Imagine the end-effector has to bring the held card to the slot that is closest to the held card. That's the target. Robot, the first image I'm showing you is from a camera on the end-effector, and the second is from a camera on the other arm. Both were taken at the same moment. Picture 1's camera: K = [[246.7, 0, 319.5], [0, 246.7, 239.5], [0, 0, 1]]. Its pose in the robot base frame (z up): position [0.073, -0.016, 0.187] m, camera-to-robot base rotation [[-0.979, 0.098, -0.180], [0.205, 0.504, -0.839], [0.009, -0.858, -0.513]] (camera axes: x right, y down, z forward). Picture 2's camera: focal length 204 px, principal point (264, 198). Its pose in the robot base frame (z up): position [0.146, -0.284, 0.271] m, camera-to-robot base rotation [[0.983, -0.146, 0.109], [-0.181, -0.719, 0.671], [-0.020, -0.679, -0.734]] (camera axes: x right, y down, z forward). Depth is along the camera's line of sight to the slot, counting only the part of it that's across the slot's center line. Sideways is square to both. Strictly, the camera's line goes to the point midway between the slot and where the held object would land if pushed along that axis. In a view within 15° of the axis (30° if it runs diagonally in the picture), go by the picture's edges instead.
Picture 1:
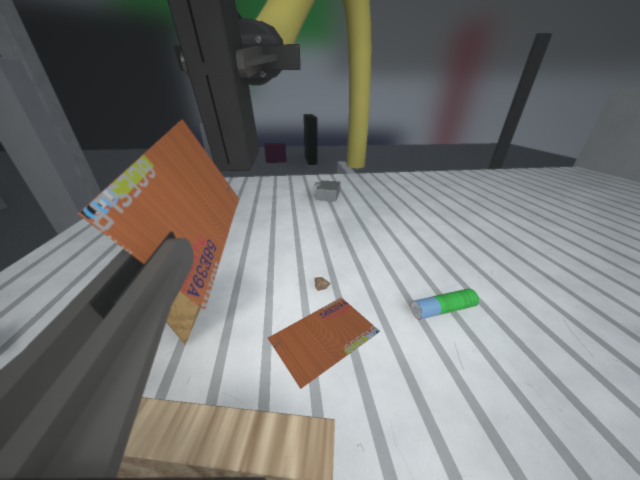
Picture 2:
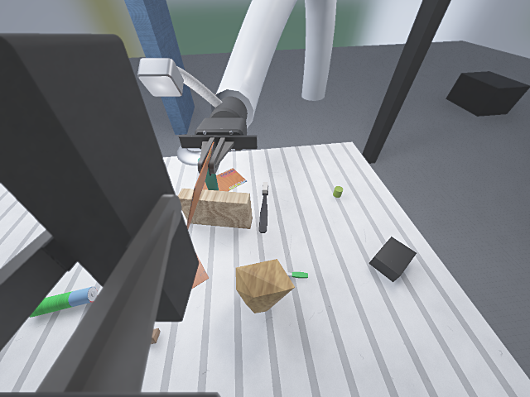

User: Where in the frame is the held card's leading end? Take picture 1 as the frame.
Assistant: (213, 163)
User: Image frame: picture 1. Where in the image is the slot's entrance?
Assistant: (218, 124)
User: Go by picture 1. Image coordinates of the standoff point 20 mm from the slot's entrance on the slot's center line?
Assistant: (209, 133)
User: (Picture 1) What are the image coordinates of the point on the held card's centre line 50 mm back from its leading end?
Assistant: (187, 211)
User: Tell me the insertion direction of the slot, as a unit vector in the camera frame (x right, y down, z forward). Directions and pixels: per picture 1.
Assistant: [-0.03, -0.63, 0.77]
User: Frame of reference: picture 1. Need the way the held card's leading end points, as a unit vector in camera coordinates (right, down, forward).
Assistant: [-0.08, -0.67, 0.74]
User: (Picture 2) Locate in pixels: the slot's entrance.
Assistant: (171, 231)
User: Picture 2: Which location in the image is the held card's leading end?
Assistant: (189, 215)
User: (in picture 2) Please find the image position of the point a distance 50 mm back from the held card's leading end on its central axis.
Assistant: (201, 181)
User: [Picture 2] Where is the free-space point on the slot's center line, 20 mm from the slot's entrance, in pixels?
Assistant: (181, 209)
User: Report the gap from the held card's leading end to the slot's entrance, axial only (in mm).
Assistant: 29 mm
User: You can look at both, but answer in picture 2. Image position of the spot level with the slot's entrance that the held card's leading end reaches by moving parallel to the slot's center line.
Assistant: (175, 246)
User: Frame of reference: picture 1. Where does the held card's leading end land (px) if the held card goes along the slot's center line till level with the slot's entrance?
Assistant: (226, 147)
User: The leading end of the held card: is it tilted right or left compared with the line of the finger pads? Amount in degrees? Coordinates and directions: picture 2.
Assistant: Right, 4°
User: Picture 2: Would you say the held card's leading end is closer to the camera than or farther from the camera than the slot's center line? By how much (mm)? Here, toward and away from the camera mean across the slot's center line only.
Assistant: Farther, 14 mm
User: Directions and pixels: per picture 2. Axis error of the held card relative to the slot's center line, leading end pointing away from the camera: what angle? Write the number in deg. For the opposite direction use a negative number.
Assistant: -4
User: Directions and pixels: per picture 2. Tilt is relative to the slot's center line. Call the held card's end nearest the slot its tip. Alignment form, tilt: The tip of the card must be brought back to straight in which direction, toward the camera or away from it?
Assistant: The tip must be brought back 4° away from the camera.
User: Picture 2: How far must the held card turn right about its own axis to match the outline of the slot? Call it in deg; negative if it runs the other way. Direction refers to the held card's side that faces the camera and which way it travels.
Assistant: -20
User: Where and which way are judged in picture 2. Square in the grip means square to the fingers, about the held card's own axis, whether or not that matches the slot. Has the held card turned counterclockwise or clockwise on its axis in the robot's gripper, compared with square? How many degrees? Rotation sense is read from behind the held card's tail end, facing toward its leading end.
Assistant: Counterclockwise, 20°
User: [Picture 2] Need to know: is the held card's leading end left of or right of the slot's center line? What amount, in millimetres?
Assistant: Right, 6 mm
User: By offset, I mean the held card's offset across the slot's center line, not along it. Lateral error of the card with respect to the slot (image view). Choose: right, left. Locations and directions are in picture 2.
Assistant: Right
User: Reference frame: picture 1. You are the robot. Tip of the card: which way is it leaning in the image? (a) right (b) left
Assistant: b
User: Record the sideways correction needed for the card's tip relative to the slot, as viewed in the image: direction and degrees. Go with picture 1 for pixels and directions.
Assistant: Right, 3°
